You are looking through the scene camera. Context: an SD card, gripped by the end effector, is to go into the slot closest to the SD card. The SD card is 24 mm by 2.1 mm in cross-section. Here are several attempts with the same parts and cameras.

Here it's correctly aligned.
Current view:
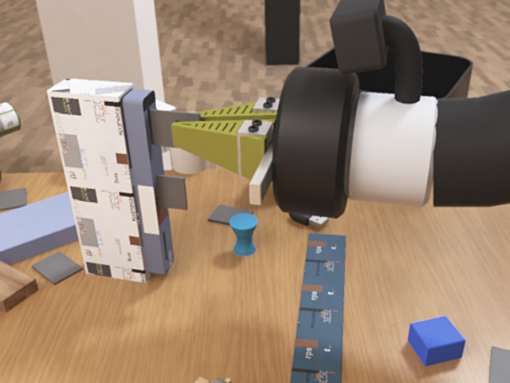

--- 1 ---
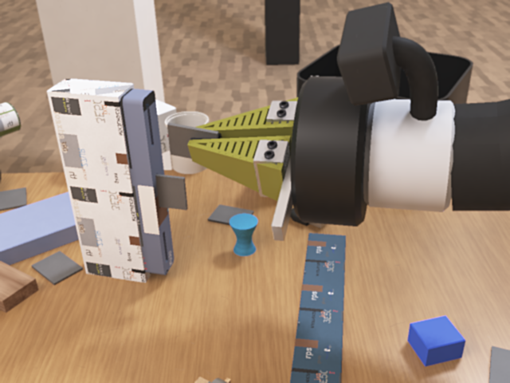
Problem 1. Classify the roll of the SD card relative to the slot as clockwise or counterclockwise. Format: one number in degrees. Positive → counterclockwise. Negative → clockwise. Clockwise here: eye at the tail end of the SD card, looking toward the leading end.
12

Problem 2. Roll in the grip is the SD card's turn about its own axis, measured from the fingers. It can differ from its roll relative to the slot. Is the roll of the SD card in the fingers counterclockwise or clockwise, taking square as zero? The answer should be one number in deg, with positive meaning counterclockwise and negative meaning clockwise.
-4

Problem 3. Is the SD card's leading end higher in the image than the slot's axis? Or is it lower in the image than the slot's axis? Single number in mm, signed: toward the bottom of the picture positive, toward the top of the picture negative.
6.0
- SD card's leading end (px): [169, 138]
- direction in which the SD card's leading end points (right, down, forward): [-0.97, -0.19, 0.17]
